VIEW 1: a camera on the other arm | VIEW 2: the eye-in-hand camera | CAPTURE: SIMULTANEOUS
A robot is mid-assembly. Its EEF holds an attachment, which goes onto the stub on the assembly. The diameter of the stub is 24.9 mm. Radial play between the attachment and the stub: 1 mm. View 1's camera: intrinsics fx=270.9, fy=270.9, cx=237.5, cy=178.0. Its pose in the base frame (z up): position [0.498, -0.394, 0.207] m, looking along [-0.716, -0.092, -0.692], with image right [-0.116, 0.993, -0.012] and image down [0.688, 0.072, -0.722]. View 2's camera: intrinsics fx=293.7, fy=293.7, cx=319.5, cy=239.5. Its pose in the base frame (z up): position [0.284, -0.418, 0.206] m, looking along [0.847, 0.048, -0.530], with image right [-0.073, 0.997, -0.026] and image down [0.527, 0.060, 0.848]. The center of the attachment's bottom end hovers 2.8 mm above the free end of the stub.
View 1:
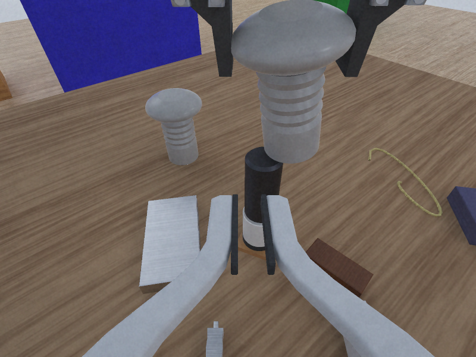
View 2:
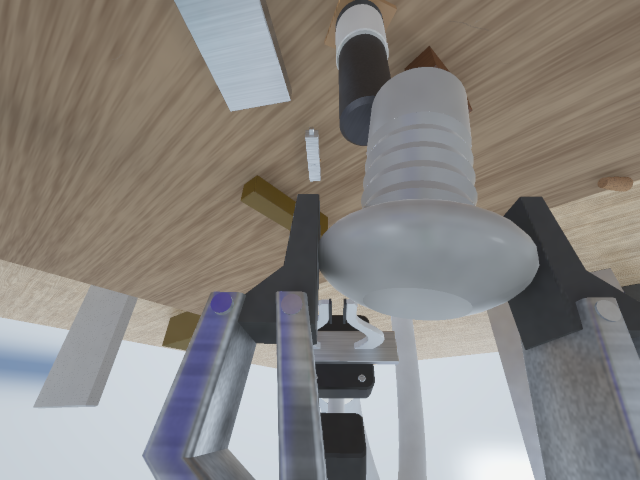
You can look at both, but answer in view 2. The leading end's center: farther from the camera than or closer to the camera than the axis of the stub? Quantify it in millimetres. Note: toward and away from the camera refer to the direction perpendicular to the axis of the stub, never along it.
Closer, 3.0 mm
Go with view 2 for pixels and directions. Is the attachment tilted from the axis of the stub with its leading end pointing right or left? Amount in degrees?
Right, 9°
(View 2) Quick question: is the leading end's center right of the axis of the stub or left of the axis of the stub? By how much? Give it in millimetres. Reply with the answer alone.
Right, 19.6 mm
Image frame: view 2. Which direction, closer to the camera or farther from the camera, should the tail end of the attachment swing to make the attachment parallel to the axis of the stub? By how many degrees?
Closer, 1°
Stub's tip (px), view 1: [264, 156]
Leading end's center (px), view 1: [291, 144]
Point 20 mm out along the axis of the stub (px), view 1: [266, 130]
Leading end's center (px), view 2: [416, 111]
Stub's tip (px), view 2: [368, 126]
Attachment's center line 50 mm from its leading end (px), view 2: [415, 217]
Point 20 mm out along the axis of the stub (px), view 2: [371, 158]
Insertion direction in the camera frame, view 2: [0.03, -0.85, 0.53]
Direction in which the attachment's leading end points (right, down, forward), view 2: [0.16, -0.87, 0.46]
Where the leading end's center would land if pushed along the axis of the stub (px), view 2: [415, 106]
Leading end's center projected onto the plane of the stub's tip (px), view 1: [290, 148]
